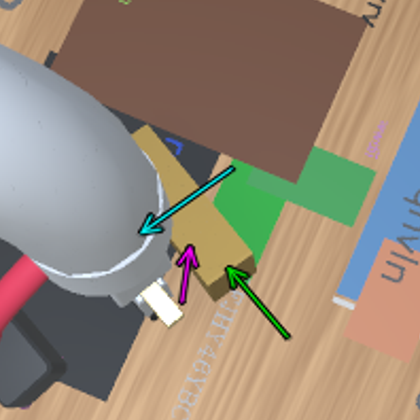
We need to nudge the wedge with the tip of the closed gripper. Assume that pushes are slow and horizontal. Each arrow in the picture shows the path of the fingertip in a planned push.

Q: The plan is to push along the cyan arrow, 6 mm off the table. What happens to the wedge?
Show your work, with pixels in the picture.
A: The push goes from (231, 168) to (142, 232).
In the picture, it goes mostly left.
The center of mass is at (194, 227). Projected to the push's height, it's at (195, 232).
The push's line passes above the center of mass.
Pushing left, above the center of mass, turns it counterclockwise.
Answer: It slides, and turns counterclockwise by about 50° (seen from above).
